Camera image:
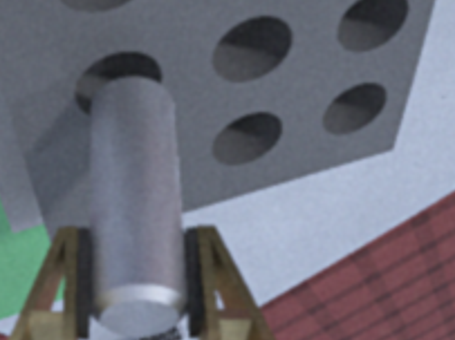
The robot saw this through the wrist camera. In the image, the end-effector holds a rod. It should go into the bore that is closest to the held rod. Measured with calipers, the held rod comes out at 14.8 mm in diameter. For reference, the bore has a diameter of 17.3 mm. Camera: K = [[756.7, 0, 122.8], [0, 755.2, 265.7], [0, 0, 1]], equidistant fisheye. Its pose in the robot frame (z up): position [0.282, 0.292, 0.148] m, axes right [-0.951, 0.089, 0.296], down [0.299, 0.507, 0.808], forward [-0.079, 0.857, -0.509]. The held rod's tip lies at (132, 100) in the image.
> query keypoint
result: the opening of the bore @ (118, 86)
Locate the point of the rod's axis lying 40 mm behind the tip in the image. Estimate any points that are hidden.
(138, 290)
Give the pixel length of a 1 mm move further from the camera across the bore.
3.6
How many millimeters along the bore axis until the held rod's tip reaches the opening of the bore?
5.8 mm
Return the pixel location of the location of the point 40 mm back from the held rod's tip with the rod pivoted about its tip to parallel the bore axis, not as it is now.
(211, 280)
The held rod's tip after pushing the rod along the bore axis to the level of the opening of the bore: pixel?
(122, 79)
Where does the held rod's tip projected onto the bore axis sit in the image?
(128, 107)
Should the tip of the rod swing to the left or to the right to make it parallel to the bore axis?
left
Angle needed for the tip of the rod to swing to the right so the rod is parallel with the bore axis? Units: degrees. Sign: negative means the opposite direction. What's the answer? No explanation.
-16
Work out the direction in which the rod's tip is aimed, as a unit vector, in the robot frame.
[-0.28, 0.02, -0.96]
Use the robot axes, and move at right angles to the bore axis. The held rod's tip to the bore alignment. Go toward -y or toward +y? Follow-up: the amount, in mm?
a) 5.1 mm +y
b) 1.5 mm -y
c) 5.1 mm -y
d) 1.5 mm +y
d
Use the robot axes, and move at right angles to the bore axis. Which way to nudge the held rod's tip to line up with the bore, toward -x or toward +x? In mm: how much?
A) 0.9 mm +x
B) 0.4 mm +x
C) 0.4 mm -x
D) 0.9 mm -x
A
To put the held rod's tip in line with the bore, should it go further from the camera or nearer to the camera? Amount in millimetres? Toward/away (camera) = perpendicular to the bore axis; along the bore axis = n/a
further, 1.3 mm
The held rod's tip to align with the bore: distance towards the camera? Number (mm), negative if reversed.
-1.3
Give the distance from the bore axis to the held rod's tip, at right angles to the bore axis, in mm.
1.8 mm
